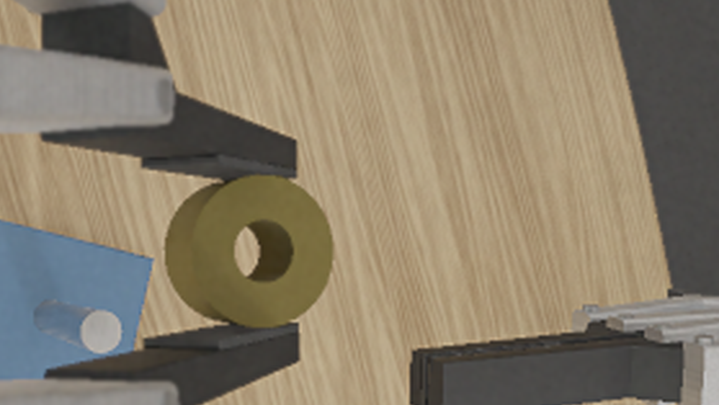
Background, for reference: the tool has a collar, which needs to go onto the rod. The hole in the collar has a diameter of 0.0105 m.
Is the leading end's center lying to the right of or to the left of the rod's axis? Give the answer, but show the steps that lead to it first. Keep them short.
Leading end at [231, 251], rod at [101, 331]
Gap along the axis ≈ 63.9 mm
Pushed straight on, it lands at [139, 253]
Its miss has a component of 38.4 px right
Scale that way ≈ 4.13 px/mm
Offset = 38.4 / 4.13 = 9.3 mm
=> Right

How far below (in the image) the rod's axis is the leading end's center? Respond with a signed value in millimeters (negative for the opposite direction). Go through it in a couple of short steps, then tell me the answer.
Leading end at [231, 251], rod at [101, 331]
Gap along the axis ≈ 63.9 mm
Pushed straight on, it lands at [139, 253]
Its miss has a component of 77.8 px toward the top of the picture
Scale that way ≈ 4.28 px/mm
Offset = 77.8 / 4.28 = 18.2 mm
=> -18.2

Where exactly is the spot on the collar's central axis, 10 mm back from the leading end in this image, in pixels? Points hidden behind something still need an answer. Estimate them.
[251, 251]
